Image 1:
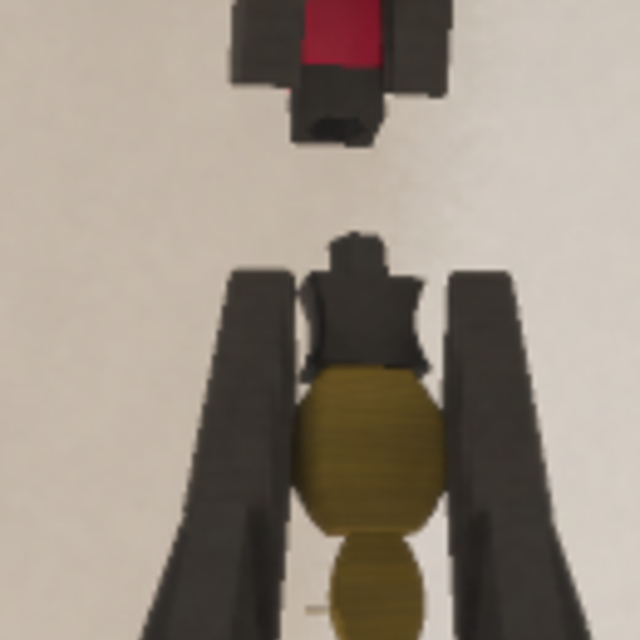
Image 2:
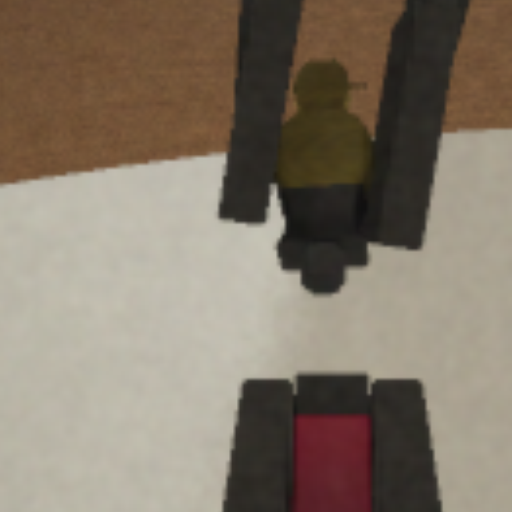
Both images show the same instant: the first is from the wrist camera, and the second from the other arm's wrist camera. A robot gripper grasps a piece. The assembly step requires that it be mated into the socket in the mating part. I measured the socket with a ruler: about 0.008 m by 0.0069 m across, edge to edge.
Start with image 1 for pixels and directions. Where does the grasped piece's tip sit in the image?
(357, 243)
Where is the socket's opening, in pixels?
(336, 129)
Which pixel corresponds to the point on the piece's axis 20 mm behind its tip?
(366, 410)
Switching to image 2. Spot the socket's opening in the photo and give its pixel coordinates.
(332, 390)
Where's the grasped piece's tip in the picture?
(323, 284)
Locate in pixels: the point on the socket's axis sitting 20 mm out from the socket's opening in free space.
(332, 281)
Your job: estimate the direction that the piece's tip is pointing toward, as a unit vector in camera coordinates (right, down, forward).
[0.01, 0.91, -0.41]
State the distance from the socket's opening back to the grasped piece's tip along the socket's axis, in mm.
16
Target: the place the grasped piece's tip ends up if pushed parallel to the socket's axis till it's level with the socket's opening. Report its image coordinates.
(322, 376)
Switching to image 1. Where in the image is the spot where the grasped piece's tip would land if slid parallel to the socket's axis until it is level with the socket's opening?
(353, 116)
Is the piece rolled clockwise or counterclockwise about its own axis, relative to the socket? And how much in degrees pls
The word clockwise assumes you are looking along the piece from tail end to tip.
Unclear from this view: somewhere between 19° clockwise and 17° counterclockwise. A closer look or another angle would help.
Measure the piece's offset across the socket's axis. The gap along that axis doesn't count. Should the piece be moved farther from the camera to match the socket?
Yes
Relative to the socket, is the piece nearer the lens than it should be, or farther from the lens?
Nearer
